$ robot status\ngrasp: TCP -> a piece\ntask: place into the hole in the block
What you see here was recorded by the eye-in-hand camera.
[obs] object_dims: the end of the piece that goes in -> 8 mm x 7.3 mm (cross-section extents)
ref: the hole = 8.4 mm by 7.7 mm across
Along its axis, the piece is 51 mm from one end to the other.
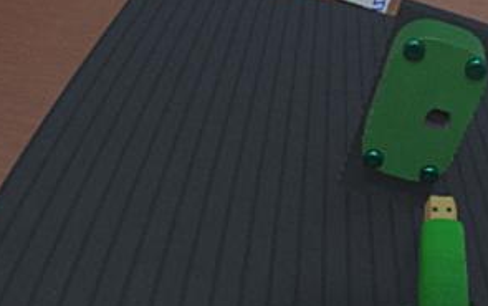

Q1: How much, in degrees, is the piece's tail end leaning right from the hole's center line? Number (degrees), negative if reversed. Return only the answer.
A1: 1

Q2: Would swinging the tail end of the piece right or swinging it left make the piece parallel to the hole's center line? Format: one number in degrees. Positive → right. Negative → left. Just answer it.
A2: -1

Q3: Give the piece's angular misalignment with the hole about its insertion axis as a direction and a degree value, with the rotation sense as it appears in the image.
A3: anticlockwise 16 deg

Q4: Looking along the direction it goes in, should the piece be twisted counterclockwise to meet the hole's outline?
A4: No.

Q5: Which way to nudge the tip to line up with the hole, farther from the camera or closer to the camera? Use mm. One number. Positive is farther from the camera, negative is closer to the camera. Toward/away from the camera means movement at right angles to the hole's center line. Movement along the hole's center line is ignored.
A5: 0.3

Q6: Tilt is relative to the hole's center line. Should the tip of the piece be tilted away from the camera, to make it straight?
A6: No

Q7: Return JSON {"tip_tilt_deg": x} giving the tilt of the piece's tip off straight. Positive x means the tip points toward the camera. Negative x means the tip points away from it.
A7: {"tip_tilt_deg": -4}

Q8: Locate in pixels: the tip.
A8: (440, 206)

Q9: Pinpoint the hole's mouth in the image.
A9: (438, 119)

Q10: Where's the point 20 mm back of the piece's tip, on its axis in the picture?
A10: (442, 258)

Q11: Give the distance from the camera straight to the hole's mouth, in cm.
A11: 18.9 cm

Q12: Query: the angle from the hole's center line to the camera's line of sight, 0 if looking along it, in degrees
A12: 34

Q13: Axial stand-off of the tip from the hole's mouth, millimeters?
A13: 42.0 mm

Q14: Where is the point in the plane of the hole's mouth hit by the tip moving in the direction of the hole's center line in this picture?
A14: (440, 118)

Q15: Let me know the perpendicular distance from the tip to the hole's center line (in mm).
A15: 0.7
